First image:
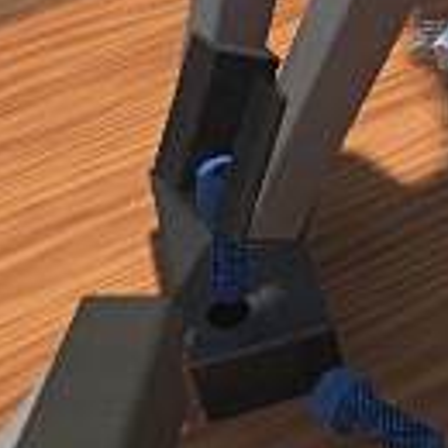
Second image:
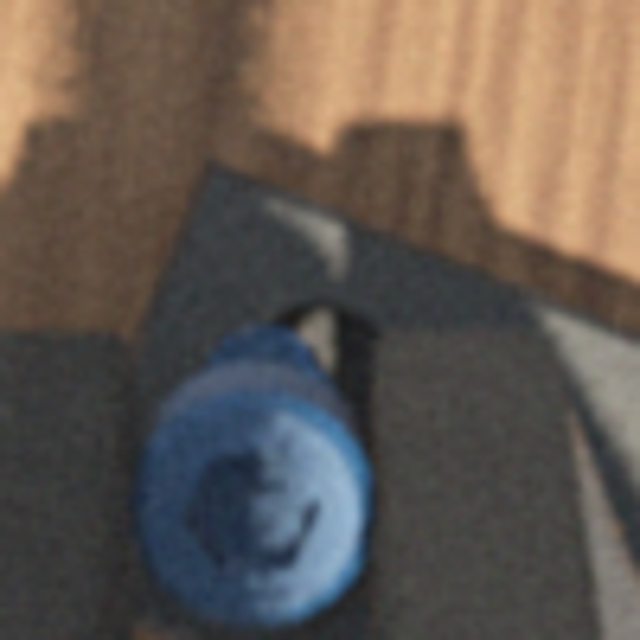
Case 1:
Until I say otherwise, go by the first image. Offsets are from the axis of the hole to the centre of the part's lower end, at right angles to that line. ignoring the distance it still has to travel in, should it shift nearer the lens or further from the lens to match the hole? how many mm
further from the lens, 2.9 mm
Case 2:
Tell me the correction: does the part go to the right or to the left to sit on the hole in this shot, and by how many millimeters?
To the left, 1.9 millimeters
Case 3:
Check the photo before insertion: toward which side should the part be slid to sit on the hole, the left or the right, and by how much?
The left, 1.9 mm
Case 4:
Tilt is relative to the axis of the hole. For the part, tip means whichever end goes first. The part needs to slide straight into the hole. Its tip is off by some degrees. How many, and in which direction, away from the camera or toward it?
5 degrees, toward the camera.
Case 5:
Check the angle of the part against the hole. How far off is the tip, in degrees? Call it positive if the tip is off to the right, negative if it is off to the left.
-12°
